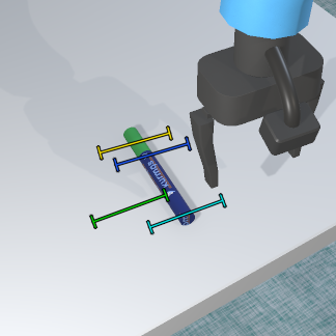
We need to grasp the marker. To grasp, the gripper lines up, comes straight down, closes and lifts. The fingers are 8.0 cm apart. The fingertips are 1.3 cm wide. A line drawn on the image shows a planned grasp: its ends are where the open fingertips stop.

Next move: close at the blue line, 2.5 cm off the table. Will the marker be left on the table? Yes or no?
Yes
